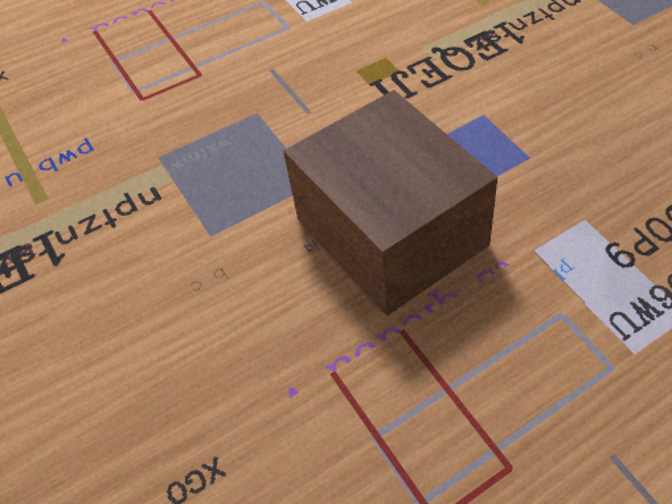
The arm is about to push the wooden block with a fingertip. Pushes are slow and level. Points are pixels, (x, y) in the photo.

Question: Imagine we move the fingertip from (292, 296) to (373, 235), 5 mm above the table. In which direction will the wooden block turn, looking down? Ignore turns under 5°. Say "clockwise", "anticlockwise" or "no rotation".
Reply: no rotation
